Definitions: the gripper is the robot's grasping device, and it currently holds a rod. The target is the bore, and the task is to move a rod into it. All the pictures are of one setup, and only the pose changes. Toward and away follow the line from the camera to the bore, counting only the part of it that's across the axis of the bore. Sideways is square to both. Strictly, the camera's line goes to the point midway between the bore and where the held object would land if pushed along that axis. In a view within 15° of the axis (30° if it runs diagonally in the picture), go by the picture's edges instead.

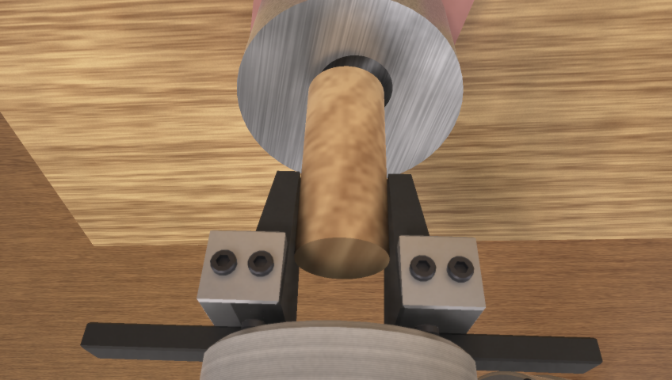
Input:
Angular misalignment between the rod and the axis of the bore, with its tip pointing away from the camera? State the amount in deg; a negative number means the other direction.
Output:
-10.5
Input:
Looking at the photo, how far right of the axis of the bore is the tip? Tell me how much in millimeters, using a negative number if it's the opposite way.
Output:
-2.8
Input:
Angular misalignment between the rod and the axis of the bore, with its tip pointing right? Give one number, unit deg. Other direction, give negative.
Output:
-0.4
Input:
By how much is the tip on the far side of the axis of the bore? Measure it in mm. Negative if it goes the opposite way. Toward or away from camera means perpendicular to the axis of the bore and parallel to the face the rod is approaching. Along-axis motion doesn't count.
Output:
0.7

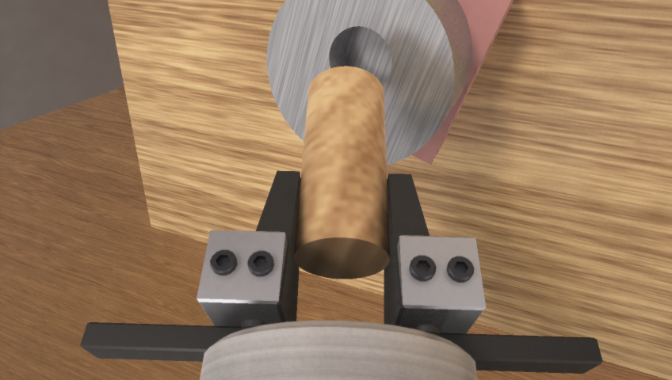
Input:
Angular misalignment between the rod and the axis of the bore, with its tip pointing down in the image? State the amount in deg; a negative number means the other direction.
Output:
-27.9
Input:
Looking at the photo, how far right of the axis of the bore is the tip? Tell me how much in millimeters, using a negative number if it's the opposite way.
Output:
5.5
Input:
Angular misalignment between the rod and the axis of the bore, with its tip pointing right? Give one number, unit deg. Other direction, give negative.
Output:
-18.5
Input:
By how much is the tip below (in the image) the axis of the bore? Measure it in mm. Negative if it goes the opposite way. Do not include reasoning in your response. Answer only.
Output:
4.6

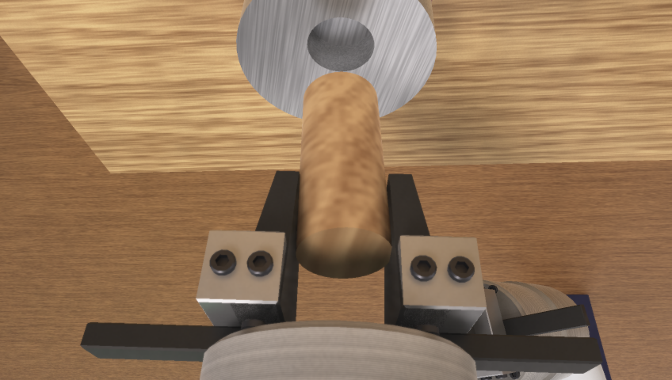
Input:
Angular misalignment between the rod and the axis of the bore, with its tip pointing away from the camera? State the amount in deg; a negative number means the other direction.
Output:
5.5
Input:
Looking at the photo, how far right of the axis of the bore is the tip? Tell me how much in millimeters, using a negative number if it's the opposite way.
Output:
0.6
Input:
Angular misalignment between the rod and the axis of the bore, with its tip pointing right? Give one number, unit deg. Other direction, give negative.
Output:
-2.3
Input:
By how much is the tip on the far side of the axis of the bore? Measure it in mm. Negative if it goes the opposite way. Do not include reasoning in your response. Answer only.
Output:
-2.1

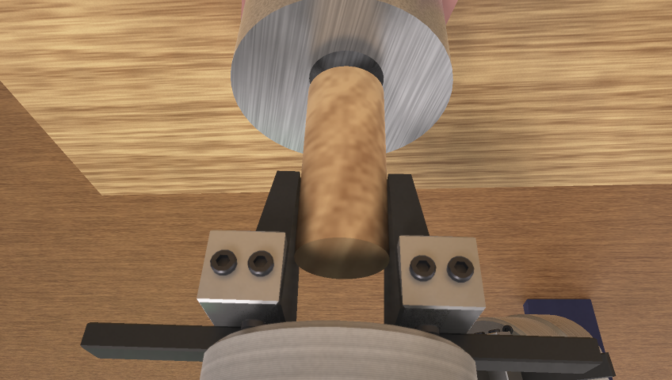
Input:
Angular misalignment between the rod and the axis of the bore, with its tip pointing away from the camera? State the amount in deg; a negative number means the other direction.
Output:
0.0
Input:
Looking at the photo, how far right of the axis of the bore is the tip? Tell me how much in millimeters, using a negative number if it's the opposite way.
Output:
0.0
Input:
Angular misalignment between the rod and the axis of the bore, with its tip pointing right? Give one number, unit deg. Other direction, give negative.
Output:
0.0
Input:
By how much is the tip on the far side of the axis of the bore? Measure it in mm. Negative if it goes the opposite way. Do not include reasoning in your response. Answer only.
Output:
0.0

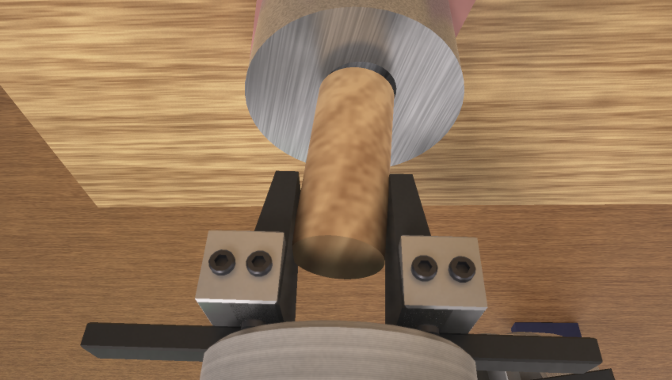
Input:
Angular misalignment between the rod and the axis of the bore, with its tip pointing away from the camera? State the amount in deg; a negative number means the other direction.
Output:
-1.6
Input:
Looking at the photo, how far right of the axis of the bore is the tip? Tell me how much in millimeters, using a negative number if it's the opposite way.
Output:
-1.1
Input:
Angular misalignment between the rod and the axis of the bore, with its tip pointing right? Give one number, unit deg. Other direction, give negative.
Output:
4.6
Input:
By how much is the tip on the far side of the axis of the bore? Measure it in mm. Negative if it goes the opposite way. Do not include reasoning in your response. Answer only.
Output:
-3.0

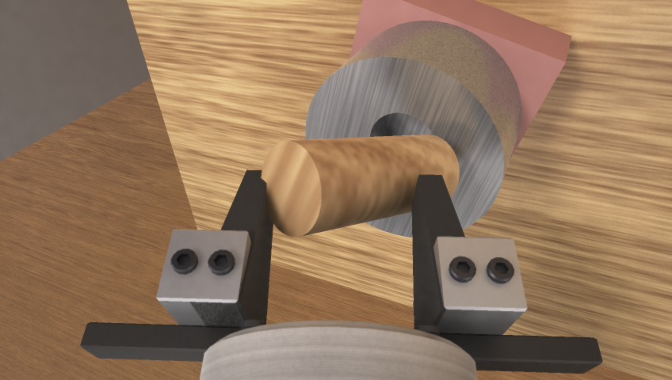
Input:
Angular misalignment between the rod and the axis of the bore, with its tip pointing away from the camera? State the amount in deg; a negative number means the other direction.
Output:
11.6
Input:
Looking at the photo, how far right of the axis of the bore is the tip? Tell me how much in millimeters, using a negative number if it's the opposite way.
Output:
12.2
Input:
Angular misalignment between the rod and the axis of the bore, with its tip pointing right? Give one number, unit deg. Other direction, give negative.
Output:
29.3
